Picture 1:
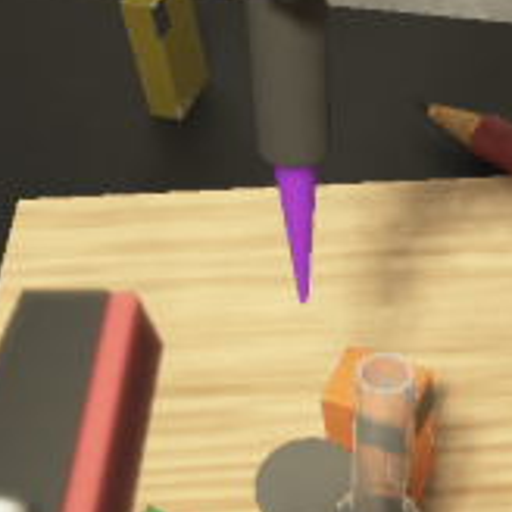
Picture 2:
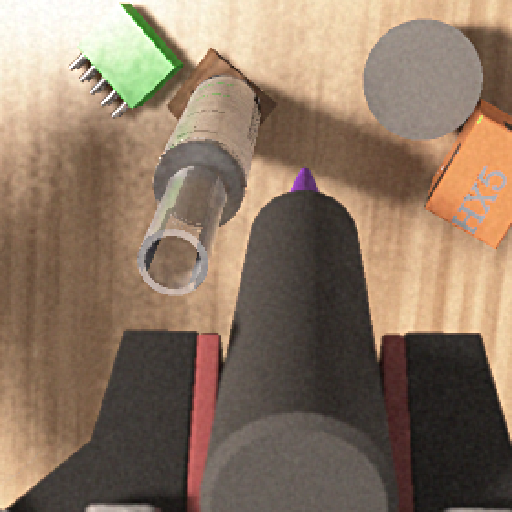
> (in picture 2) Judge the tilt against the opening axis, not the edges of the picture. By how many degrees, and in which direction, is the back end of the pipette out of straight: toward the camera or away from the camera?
2.4°, toward the camera
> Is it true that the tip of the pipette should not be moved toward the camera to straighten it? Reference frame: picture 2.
No
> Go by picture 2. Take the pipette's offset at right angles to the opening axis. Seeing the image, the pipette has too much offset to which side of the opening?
The right
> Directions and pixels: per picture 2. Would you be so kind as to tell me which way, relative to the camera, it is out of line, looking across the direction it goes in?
Toward the camera
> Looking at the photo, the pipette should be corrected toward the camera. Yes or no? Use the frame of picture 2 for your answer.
No
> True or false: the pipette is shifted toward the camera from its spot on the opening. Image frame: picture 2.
True
